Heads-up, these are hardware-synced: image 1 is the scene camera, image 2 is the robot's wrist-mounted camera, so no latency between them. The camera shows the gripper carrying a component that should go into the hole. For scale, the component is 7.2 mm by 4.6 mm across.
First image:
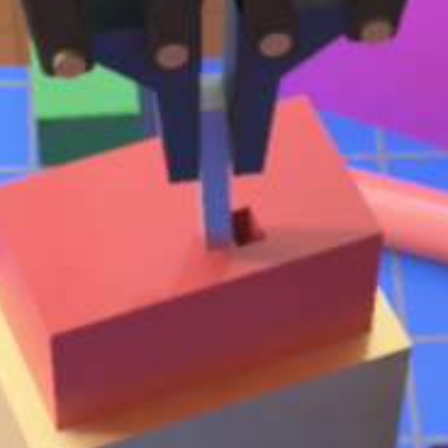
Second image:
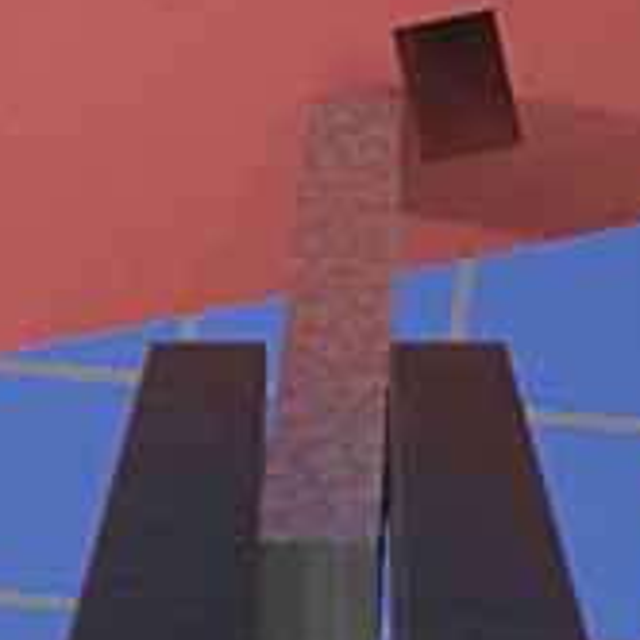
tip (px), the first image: (215, 232)
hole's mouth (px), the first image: (243, 226)
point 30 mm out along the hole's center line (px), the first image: (248, 103)
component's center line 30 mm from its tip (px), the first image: (208, 111)
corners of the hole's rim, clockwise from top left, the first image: (219, 214), (249, 205), (267, 238), (237, 248)
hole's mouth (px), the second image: (458, 87)
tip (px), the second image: (356, 159)
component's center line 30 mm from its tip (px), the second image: (324, 546)
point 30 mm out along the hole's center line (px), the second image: (494, 440)
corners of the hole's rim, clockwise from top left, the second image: (391, 29), (493, 8), (524, 144), (424, 165)
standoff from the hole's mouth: 2.5 mm
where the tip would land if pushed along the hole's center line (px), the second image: (356, 135)
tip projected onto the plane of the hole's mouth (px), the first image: (215, 242)
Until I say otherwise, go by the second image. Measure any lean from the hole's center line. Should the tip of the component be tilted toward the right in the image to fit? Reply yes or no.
no
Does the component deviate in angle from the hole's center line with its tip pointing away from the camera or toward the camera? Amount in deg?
toward, 1°
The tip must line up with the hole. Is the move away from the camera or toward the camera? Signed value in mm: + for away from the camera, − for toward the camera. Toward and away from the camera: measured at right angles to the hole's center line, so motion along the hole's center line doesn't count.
-2.4
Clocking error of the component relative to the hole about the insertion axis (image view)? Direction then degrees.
CW 13 deg
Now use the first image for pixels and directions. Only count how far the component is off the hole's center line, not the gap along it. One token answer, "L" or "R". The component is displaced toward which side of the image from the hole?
L
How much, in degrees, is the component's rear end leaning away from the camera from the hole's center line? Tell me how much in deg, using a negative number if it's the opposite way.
-1
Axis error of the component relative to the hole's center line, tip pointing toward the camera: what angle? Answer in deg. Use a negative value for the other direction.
-1
